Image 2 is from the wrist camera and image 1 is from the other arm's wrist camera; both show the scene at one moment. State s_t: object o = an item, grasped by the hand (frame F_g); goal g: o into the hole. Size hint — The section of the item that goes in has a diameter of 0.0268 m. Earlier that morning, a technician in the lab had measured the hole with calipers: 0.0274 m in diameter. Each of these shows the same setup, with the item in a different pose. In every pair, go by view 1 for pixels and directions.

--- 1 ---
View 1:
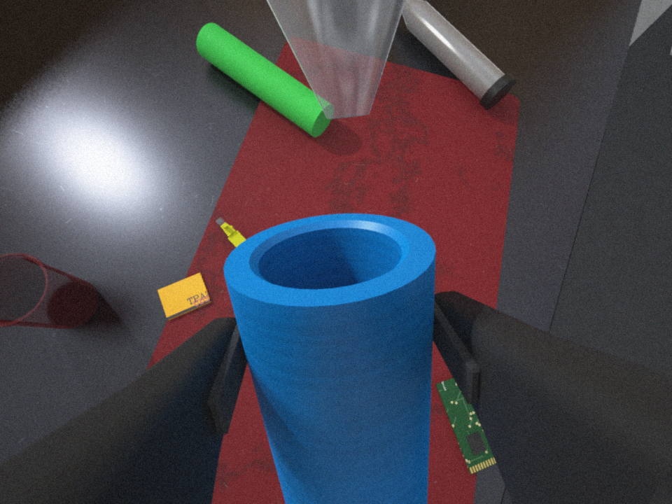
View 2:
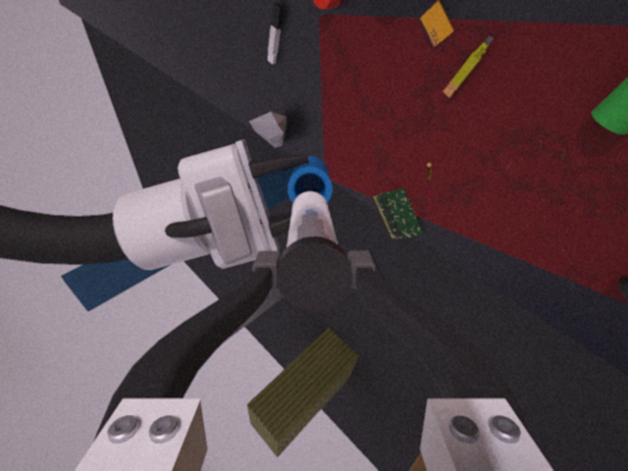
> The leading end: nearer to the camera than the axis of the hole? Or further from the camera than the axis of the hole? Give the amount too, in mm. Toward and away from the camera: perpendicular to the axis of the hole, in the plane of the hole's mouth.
1 mm nearer

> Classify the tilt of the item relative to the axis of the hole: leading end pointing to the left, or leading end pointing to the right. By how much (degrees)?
0 degrees
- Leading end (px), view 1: (348, 116)
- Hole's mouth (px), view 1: (328, 247)
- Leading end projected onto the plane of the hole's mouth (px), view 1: (357, 247)
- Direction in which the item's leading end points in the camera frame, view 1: [0.10, 0.91, 0.40]

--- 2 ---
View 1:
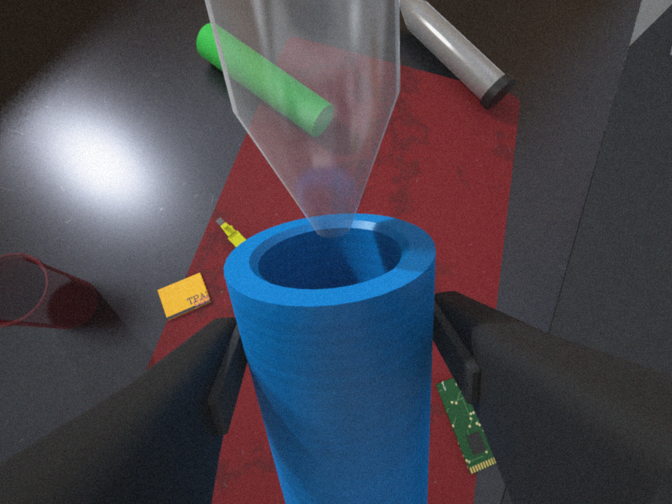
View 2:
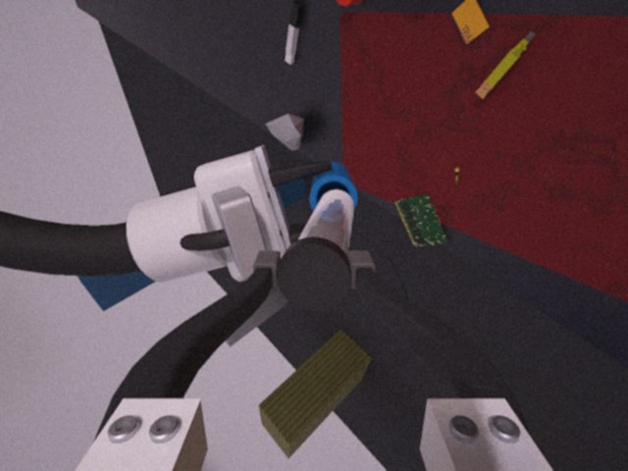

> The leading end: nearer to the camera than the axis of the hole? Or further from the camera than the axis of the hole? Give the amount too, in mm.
4 mm further

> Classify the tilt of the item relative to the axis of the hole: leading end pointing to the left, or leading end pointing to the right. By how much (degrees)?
1 degree right
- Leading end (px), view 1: (333, 229)
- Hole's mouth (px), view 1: (328, 247)
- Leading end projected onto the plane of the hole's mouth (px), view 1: (334, 238)
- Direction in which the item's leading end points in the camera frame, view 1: [0.11, 0.85, 0.52]

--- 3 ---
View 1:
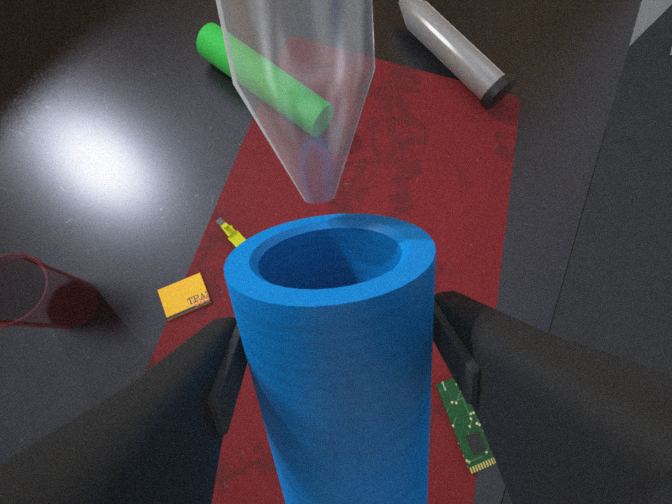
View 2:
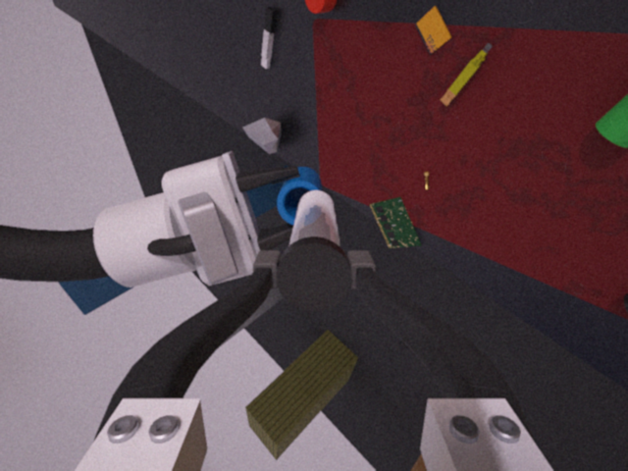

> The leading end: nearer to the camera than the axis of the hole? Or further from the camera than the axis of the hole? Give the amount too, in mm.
14 mm further

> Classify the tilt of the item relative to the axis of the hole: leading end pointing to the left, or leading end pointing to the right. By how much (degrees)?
0 degrees
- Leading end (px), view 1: (319, 198)
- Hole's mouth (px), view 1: (328, 247)
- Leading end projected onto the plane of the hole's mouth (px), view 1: (322, 222)
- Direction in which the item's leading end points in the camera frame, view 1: [0.10, 0.90, 0.43]

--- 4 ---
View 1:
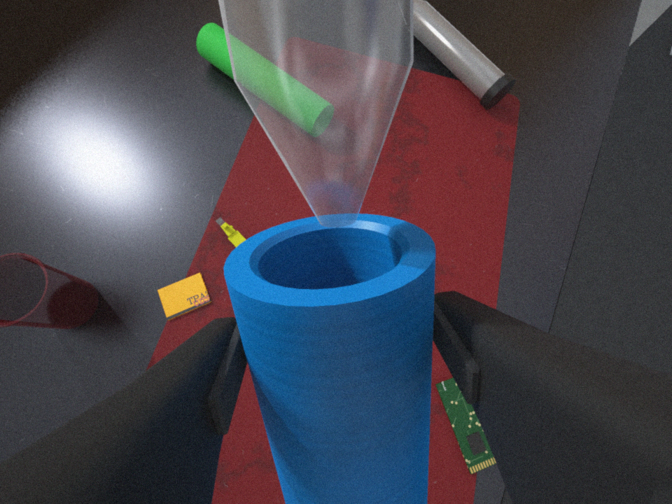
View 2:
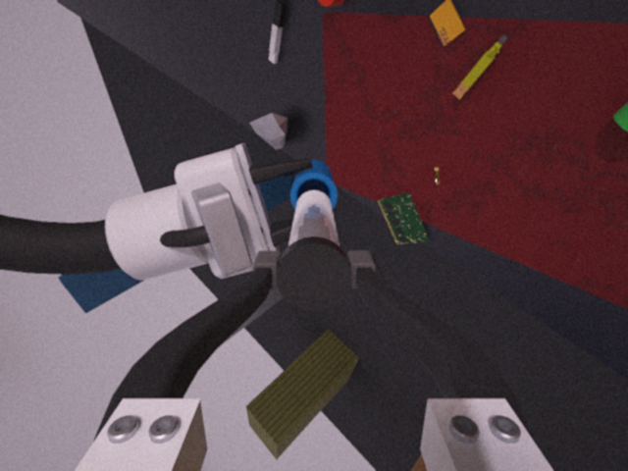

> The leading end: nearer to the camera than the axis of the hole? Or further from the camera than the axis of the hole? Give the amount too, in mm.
0 mm

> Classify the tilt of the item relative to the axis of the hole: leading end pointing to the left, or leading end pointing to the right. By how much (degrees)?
0 degrees
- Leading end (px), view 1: (338, 220)
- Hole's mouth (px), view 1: (328, 247)
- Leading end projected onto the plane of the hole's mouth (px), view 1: (340, 247)
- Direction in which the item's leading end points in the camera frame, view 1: [0.09, 0.90, 0.42]

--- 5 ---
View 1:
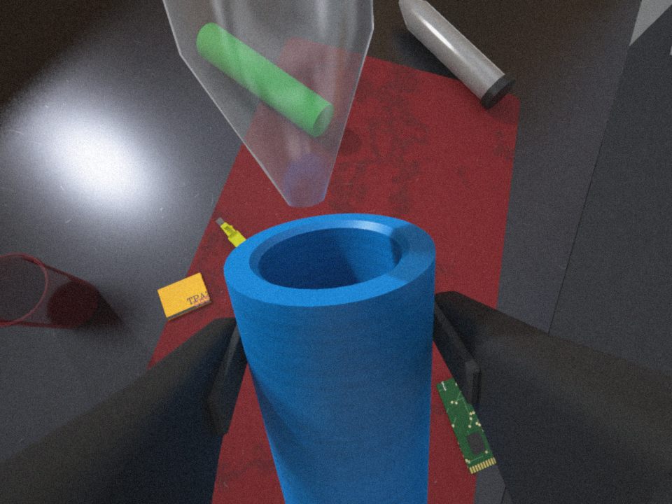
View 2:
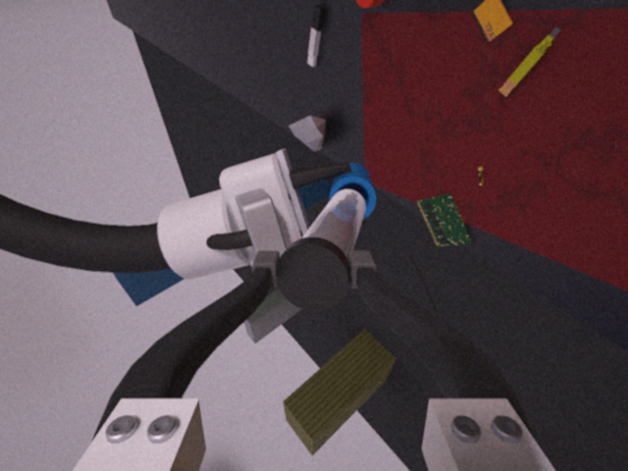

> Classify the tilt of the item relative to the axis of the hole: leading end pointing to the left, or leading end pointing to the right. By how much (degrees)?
2 degrees right
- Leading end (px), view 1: (306, 199)
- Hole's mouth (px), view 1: (328, 247)
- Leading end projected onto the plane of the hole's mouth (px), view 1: (312, 248)
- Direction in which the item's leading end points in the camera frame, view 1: [0.11, 0.84, 0.53]

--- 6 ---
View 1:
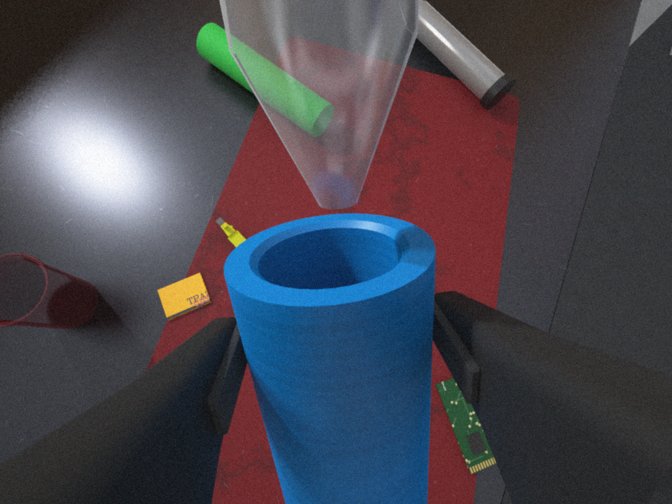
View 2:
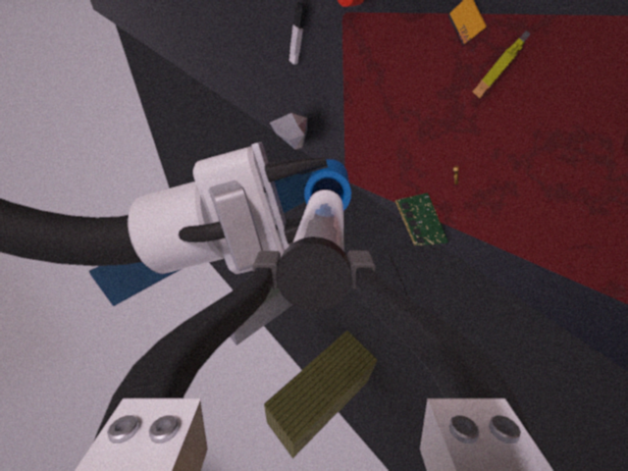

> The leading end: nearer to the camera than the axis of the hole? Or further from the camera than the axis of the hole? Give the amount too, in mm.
1 mm nearer

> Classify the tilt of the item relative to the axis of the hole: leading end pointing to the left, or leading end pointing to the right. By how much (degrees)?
0 degrees
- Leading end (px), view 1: (338, 203)
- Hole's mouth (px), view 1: (328, 247)
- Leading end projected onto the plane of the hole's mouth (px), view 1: (342, 248)
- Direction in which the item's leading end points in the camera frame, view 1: [0.09, 0.90, 0.43]
